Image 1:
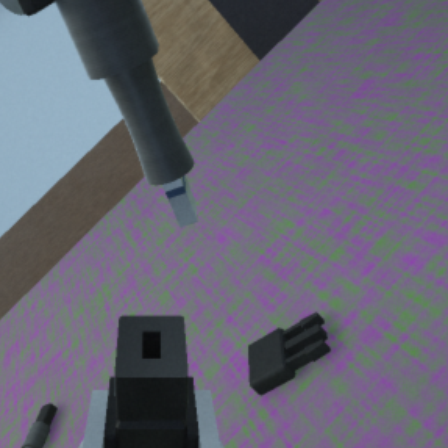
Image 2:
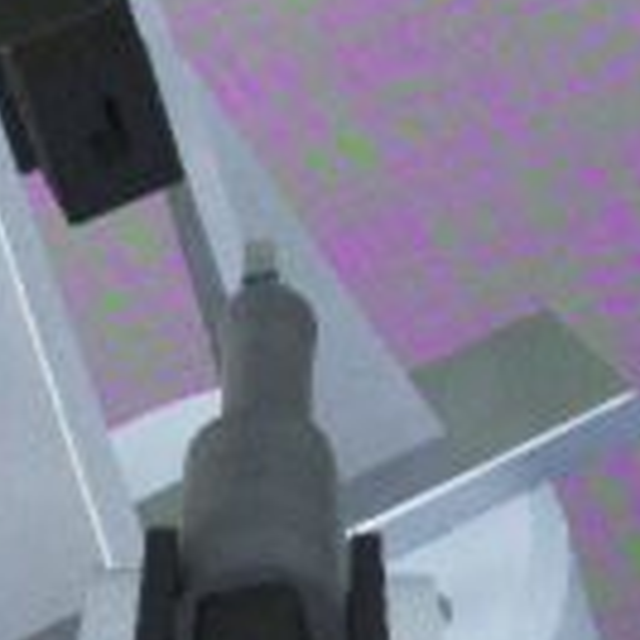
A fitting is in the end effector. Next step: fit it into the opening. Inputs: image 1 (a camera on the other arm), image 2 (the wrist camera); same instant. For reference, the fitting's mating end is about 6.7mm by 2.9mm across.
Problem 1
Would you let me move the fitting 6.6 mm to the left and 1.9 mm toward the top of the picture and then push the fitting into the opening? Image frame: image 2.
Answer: Not yet. Swing the fitting's tail end 21 degrees to the right and 6 degrees toward the top of the picture, pivoting on its tip. Then make that move, and slide it straight in.
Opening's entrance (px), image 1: [151, 344]
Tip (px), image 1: [188, 214]
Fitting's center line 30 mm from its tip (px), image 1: [116, 40]
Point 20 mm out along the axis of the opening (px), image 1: [151, 247]
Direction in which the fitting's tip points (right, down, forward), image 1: [0.36, 0.88, 0.31]
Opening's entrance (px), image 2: [106, 132]
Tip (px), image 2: [269, 270]
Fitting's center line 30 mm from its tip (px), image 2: [264, 518]
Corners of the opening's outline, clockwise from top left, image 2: [80, 107], [112, 94], [132, 157], [100, 170]
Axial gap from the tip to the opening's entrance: 28.1 mm
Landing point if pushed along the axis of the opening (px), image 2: [171, 141]
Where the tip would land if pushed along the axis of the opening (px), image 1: [185, 358]
